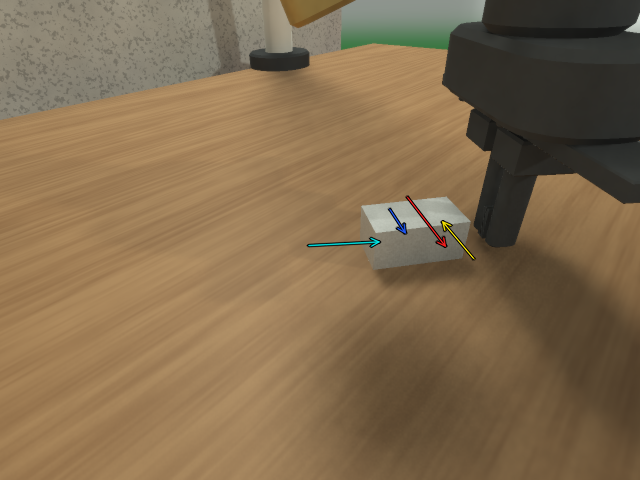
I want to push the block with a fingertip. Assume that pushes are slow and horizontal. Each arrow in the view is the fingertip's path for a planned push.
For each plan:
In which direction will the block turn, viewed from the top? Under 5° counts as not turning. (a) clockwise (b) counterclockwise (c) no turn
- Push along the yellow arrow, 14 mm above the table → b
